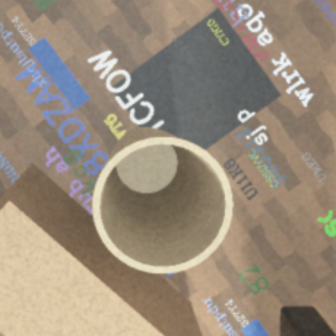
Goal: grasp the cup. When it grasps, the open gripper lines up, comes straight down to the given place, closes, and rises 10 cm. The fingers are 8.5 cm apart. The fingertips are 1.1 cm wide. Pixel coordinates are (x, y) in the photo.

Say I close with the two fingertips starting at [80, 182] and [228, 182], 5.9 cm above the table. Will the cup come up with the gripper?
Yes
